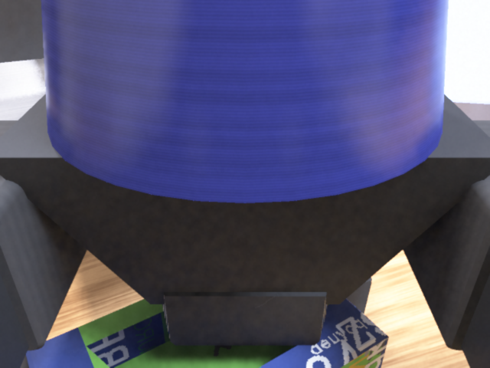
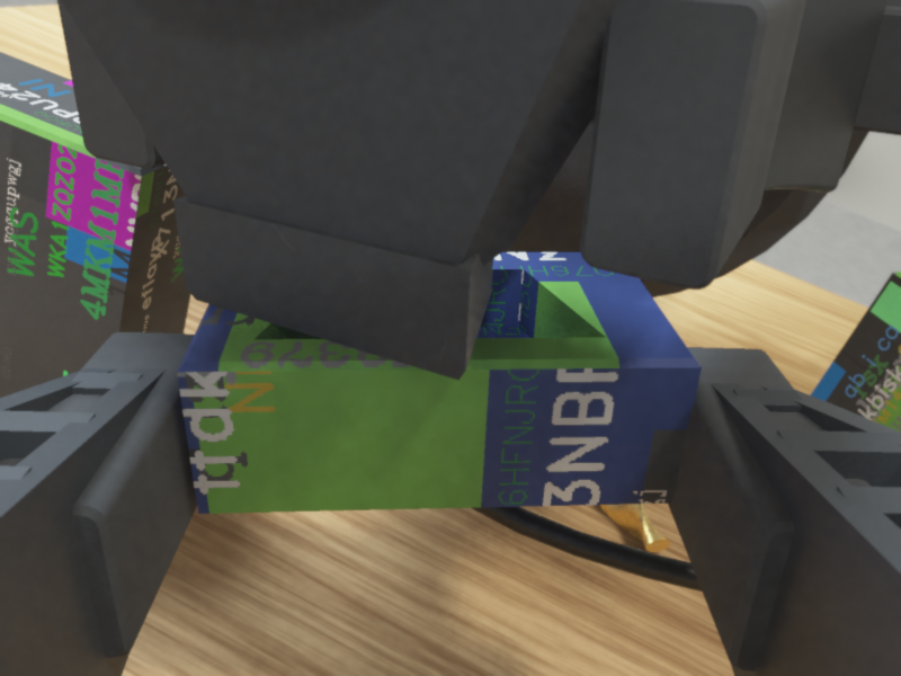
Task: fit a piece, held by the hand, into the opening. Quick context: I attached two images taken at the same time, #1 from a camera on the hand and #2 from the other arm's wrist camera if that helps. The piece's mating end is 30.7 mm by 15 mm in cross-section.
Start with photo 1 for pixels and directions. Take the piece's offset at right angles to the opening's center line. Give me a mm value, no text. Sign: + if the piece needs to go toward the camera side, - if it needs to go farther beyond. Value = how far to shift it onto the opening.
5.0
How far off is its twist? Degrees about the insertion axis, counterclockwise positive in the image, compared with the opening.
-33
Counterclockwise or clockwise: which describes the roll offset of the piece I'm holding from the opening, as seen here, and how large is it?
Clockwise, 33°.
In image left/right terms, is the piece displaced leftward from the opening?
No
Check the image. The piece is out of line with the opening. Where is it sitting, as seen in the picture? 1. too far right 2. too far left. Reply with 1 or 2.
1
